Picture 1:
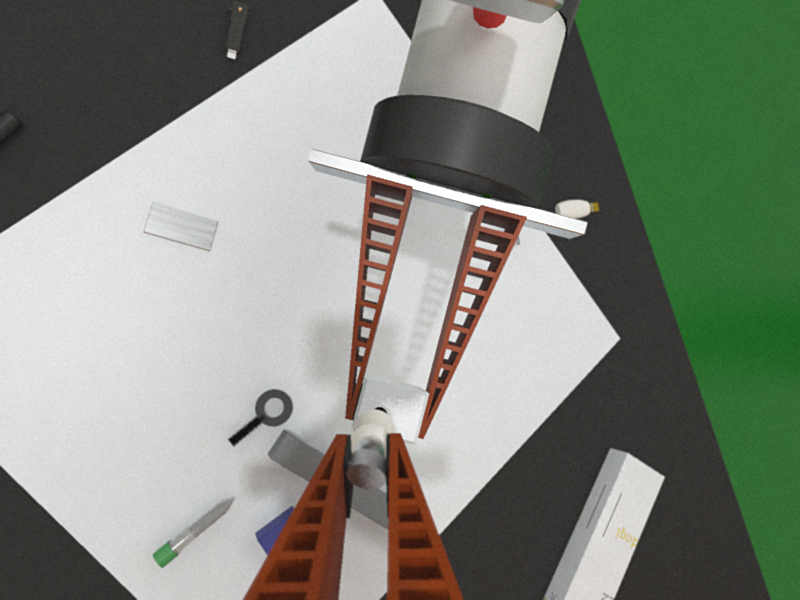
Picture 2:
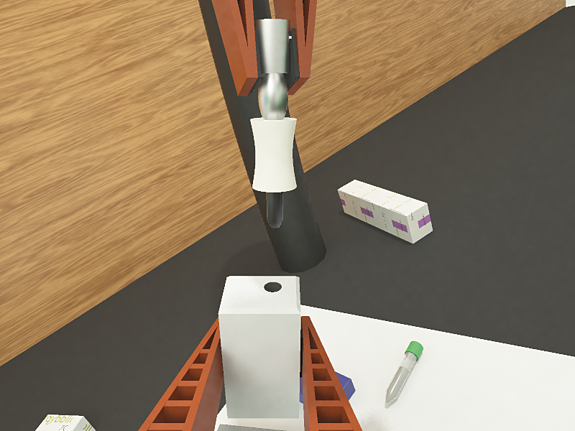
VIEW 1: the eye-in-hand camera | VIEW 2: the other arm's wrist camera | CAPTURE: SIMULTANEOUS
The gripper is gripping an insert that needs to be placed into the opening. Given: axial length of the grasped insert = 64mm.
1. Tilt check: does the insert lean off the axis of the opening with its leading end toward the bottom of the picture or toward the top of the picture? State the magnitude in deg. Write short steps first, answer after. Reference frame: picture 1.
Leading end at (375, 421)
50 mm back along its center line: (368, 461)
If it were straight, that would be at (373, 441)
The difference has a component of 20.5 px toward the bottom of the picture
At about 3.6 px/mm, that's 20.5 / 3.6 = 5.7 mm
Its back end leans asin(5.7 / 50) = 7° that way, so its leading end points toward the top of the picture
=> up, 7°
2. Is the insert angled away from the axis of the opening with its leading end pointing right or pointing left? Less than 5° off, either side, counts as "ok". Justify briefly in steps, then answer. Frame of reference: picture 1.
Leading end at (375, 421)
50 mm back along its center line: (368, 461)
If it were straight, that would be at (373, 441)
The difference has a component of 4.4 px left
At about 3.53 px/mm, that's 4.4 / 3.53 = 1.2 mm
Its back end leans asin(1.2 / 50) = 1° that way, so its leading end points right
=> ok
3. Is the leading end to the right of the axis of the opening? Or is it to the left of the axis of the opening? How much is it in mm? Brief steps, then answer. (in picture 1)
Leading end at (375, 421), opening at (379, 414)
Gap along the axis ≈ 24.3 mm
Pushed straight in, it lands at (376, 414)
Its miss has a component of 2.8 px left
Scale that way ≈ 2.43 px/mm
Offset = 2.8 / 2.43 = 1.2 mm
=> left, 1.2 mm
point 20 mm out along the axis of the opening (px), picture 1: (378, 420)
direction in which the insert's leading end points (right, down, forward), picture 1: [0.00, -0.02, 1.00]
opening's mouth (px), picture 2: (272, 286)
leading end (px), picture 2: (275, 226)
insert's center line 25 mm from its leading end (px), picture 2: (274, 153)
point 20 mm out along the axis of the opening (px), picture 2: (271, 238)
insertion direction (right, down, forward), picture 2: [0.00, 0.91, 0.42]
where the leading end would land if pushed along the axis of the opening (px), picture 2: (276, 286)
